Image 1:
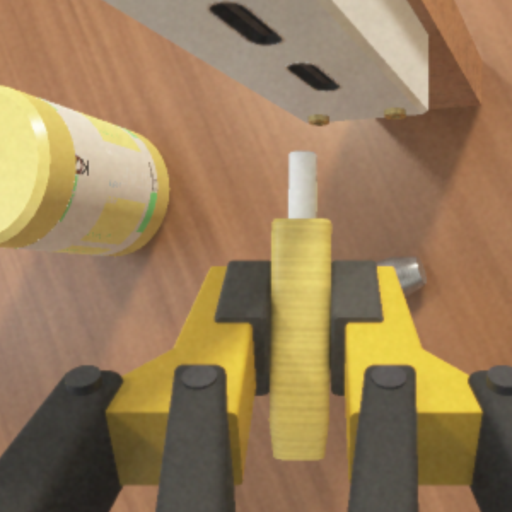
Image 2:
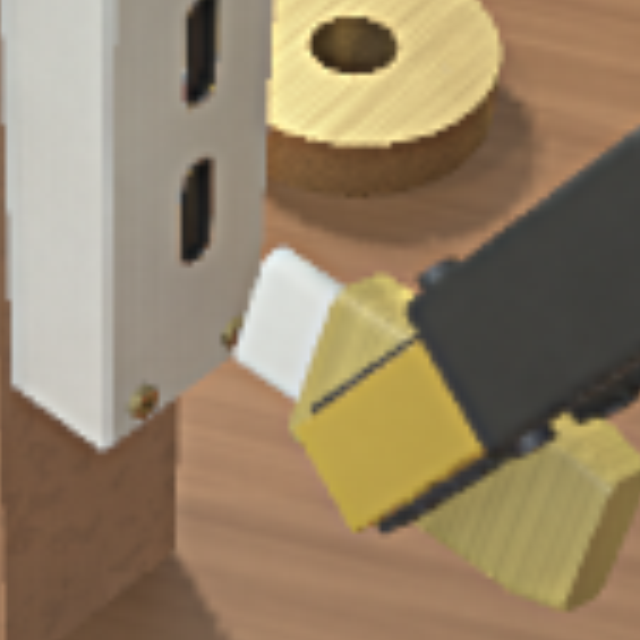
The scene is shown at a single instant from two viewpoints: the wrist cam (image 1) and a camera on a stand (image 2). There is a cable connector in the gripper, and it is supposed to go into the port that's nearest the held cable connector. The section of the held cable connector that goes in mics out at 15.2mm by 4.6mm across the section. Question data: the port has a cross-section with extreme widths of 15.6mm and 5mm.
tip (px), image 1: (304, 159)
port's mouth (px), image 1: (314, 77)
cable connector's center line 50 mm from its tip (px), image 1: (300, 445)
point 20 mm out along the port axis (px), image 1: (313, 194)
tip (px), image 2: (260, 303)
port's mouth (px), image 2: (196, 211)
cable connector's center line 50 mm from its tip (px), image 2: (604, 538)
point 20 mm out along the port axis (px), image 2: (325, 298)
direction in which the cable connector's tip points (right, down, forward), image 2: [-0.72, -0.52, 0.46]
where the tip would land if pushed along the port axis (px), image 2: (176, 246)
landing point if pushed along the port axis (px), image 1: (305, 85)
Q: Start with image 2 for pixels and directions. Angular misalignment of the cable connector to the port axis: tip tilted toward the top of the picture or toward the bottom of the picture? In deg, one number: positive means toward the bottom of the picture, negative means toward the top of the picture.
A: 0
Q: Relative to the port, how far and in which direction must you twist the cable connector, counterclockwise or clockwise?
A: Twist it 21° counterclockwise.
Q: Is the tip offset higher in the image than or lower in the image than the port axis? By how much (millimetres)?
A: lower, 5 mm
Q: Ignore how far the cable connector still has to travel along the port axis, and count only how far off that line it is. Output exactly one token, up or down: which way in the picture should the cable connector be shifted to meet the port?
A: up
